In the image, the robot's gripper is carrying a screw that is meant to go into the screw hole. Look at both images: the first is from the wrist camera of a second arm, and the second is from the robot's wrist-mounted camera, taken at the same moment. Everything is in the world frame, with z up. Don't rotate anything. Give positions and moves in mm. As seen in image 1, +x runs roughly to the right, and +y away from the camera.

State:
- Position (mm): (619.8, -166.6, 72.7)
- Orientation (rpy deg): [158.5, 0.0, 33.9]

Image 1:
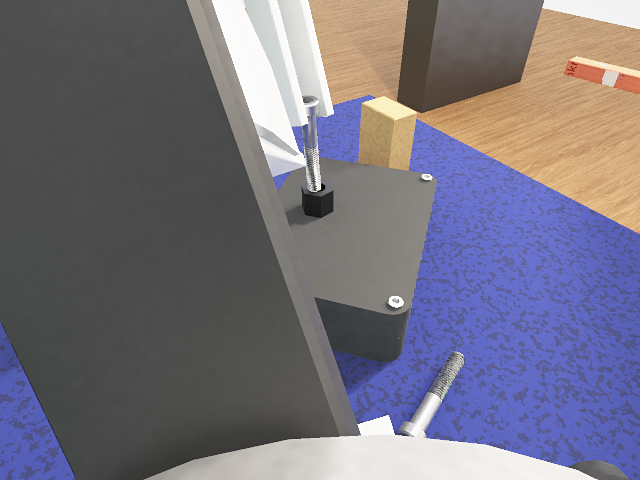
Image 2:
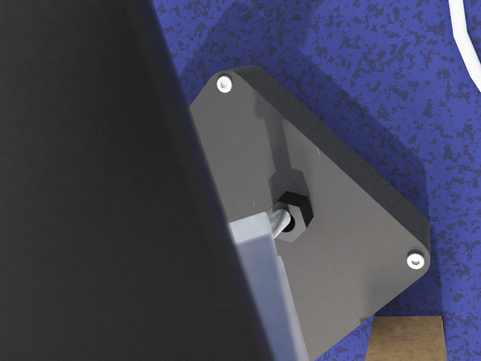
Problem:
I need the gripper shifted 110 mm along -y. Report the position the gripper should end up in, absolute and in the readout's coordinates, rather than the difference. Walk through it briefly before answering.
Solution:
Now at (619.8, -166.6, 72.7)
Move by (0.0, -110.0, 0.0)
x: 619.8 + 0.0 = 619.8
y: -166.6 - 110.0 = -276.6
z: 72.7 + 0.0 = 72.7
Answer: (619.8, -276.6, 72.7)
